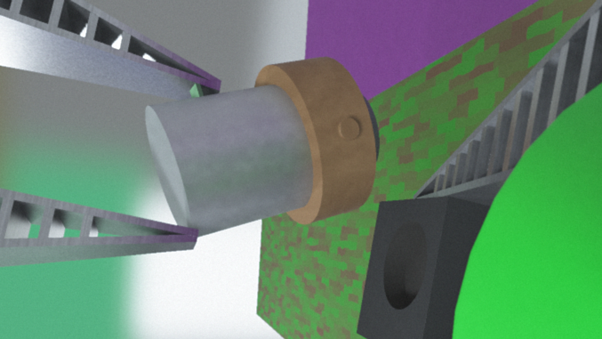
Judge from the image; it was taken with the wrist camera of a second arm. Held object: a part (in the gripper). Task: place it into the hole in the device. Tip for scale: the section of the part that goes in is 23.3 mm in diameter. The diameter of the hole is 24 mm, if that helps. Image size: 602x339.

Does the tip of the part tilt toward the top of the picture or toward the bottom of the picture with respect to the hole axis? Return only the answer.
up

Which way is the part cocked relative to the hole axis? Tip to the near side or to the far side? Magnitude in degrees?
far side, 11°

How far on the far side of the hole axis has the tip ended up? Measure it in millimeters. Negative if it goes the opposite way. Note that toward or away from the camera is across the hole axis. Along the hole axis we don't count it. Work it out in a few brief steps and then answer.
Tip at [356, 131], hole at [403, 264]
Gap along the axis ≈ 16.4 mm
Pushed straight in, it lands at [409, 146]
Its miss has a component of 21.1 px to the far side
Scale that way ≈ 1.62 px/mm
Offset = 21.1 / 1.62 = 13.0 mm
So: 13.0
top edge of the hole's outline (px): [414, 220]
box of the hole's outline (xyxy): [383, 220, 427, 309]
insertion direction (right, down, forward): [0.92, 0.16, 0.35]
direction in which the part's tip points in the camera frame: [0.86, -0.30, 0.42]
